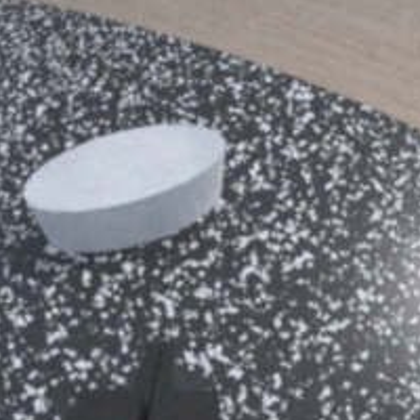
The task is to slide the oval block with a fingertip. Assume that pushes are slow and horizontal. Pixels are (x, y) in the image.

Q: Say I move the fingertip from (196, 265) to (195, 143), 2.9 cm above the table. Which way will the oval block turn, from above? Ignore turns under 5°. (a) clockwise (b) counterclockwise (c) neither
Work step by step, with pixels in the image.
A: In the image, it goes mostly up.
The center of mass is at (129, 189). Projected to the push's height, it's at (127, 181).
The push's line passes right of the center of mass.
Pushing up, right of the center of mass, turns it counterclockwise.
Answer: b
